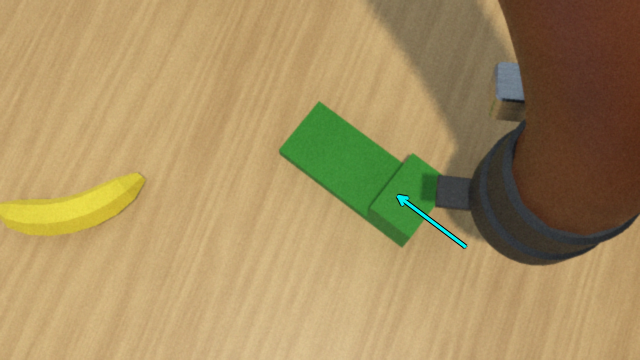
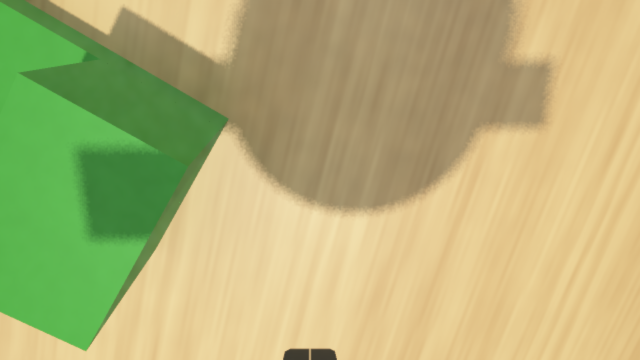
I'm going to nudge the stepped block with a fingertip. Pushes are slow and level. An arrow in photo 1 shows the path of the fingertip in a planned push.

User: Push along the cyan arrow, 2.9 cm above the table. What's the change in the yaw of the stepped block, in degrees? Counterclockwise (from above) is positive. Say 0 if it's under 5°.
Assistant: 0
